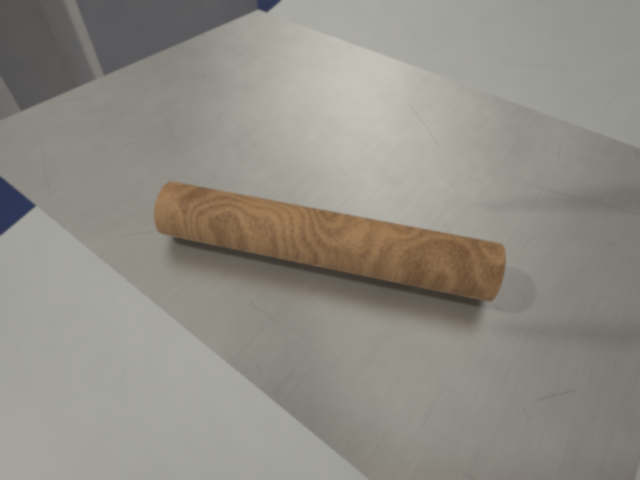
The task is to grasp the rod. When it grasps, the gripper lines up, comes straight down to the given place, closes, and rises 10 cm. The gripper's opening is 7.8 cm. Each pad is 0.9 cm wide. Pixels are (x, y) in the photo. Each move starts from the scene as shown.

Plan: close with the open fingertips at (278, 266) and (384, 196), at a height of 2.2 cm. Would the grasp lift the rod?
No.

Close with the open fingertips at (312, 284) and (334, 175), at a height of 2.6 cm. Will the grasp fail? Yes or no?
Yes

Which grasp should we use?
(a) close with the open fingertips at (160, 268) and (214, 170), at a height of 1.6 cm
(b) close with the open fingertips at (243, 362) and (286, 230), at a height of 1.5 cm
(a)

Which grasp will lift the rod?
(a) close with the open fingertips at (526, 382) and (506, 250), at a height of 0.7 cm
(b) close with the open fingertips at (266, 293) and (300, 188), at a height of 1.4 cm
(b)

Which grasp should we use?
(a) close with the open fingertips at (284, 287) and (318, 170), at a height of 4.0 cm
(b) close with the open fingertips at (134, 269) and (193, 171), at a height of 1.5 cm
(b)
